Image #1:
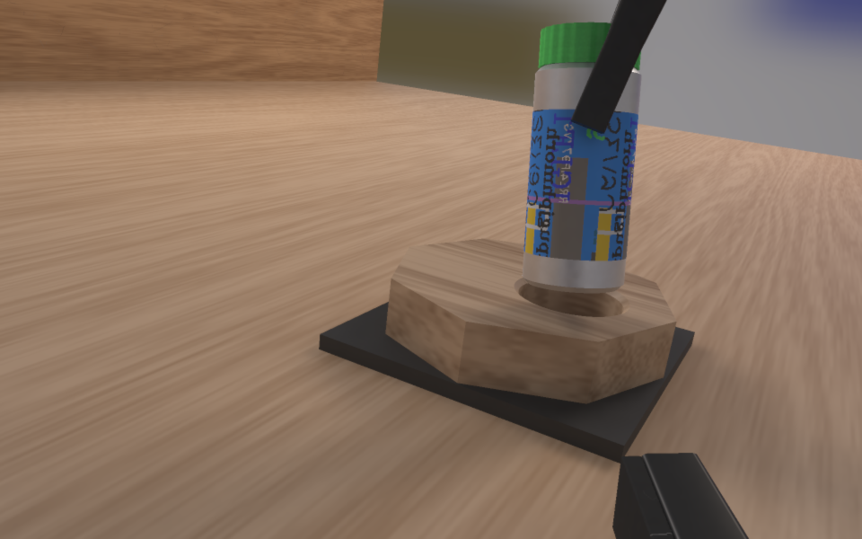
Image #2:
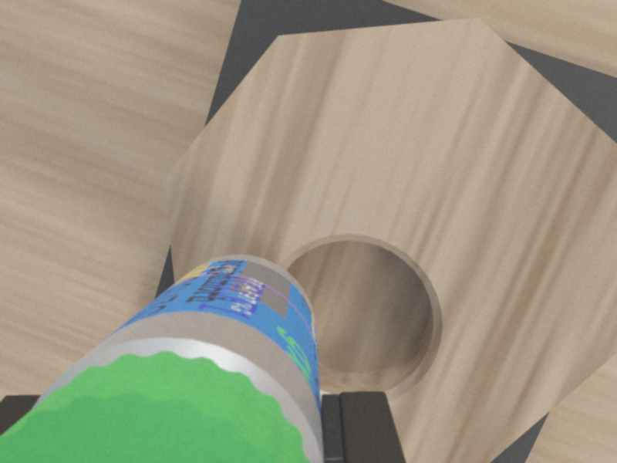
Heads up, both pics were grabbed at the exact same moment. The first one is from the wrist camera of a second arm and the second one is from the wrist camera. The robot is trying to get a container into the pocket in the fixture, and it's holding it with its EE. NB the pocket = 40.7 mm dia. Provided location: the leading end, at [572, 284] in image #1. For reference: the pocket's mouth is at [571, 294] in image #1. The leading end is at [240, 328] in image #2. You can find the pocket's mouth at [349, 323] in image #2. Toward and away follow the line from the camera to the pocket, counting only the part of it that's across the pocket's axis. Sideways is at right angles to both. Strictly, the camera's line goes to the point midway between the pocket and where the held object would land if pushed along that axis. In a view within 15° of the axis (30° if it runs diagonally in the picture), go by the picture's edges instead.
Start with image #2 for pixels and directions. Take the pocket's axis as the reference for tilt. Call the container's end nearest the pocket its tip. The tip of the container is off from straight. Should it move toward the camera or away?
toward
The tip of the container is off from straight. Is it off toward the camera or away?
away
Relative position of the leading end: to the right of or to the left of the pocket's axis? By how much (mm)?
22.6 mm left
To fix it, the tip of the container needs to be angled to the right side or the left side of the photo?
It needs to be angled to the right side.
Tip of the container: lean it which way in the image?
Right
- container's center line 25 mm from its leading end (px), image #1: [577, 213]
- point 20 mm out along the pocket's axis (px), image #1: [580, 245]
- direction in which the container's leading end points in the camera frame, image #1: [-0.05, 0.99, 0.14]
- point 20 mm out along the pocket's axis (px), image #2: [341, 354]
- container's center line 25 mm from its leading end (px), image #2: [225, 361]
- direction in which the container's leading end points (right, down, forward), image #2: [0.00, -0.09, 1.00]
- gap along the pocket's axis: 11.7 mm
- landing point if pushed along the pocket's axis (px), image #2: [252, 312]
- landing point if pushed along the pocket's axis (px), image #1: [566, 315]
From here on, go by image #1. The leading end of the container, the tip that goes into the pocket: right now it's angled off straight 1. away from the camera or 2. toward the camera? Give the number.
2
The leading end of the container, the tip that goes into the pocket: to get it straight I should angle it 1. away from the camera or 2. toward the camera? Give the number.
1
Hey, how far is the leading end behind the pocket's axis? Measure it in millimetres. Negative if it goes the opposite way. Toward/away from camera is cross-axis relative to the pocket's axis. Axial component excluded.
-24.4
